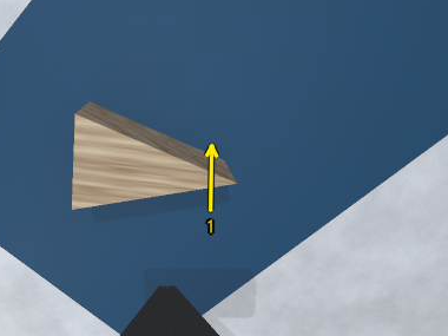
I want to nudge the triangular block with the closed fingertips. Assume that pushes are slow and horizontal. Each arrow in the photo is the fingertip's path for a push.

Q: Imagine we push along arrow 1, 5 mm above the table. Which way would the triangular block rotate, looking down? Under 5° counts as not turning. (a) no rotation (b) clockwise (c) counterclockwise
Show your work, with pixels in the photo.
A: The push goes from (210, 210) to (211, 146).
In the photo, it goes mostly up.
The center of mass is at (131, 159). Projected to the push's height, it's at (132, 152).
The push's line passes right of the center of mass.
Pushing up, right of the center of mass, turns it counterclockwise.
Answer: c
